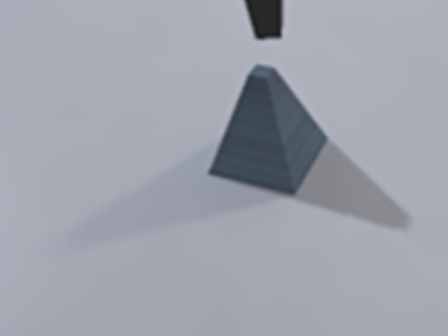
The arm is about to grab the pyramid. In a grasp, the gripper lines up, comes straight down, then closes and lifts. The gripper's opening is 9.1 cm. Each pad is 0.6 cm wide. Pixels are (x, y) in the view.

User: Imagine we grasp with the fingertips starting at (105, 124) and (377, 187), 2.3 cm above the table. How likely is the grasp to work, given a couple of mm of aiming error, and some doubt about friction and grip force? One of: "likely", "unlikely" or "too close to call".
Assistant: unlikely
